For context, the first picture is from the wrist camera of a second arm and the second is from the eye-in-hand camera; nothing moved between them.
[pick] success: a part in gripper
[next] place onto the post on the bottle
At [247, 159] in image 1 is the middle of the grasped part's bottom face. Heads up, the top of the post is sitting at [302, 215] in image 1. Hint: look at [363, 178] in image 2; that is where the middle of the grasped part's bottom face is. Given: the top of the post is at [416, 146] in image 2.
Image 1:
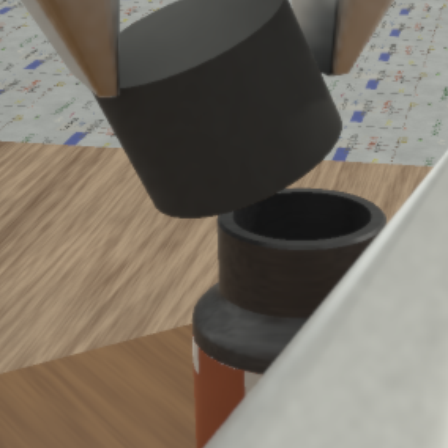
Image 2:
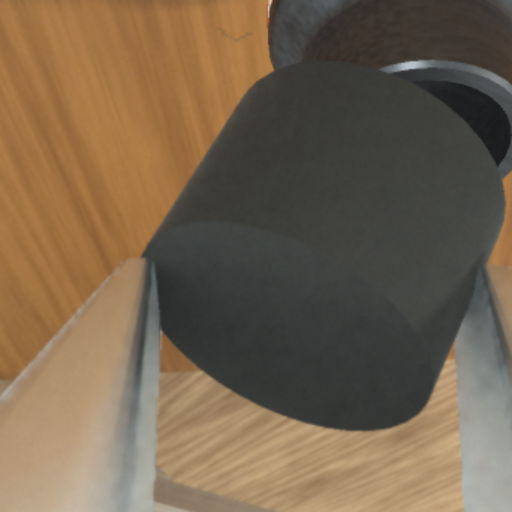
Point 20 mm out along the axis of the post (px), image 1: [302, 114]
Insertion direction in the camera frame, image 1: [-0.05, 0.92, 0.39]
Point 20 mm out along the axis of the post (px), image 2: [425, 264]
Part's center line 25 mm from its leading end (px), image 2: [287, 321]
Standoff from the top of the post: 10 mm
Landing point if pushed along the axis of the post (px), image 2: [360, 118]
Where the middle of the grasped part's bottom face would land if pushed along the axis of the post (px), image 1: [248, 212]
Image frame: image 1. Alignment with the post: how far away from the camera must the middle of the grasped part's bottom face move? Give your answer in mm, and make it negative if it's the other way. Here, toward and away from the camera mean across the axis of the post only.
-2
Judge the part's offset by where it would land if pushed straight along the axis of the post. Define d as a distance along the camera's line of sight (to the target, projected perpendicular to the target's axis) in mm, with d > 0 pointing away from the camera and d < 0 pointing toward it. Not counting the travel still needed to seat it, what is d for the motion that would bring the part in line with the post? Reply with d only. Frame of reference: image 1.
-2
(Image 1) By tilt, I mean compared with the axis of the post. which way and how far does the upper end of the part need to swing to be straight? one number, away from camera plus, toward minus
+7.4°
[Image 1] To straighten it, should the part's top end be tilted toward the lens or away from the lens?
Away from the lens, 7.4 degrees.
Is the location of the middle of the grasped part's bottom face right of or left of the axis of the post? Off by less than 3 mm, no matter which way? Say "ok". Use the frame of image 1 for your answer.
Left
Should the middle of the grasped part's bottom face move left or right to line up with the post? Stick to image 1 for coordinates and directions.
Right
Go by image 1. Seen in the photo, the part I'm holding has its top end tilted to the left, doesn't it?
Yes
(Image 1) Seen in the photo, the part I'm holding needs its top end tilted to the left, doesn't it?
No
